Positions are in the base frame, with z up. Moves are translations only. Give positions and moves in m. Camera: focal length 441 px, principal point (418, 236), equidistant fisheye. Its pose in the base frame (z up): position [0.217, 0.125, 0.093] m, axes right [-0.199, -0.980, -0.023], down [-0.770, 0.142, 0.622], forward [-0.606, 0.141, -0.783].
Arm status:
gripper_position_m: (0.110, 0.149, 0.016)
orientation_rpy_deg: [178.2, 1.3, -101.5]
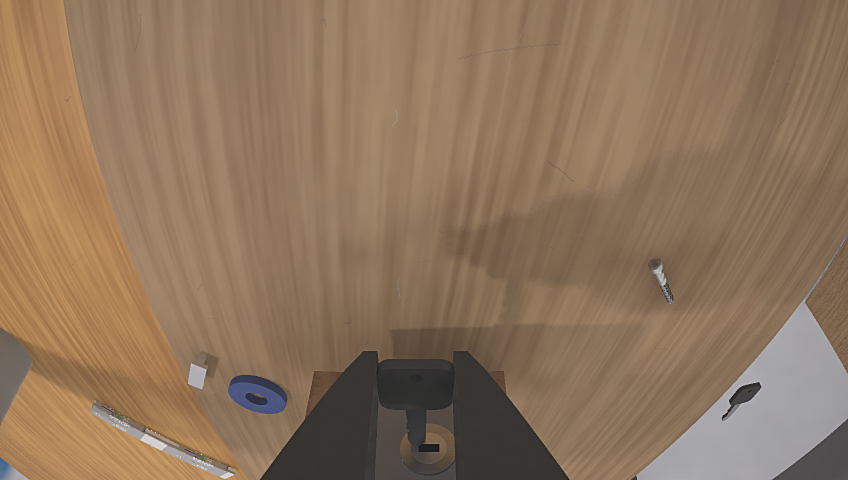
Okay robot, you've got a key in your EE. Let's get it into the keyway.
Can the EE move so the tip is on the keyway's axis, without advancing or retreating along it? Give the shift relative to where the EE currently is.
(-0.001, -0.005, 0.002)
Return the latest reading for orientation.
[178.2, 1.3, -101.5]
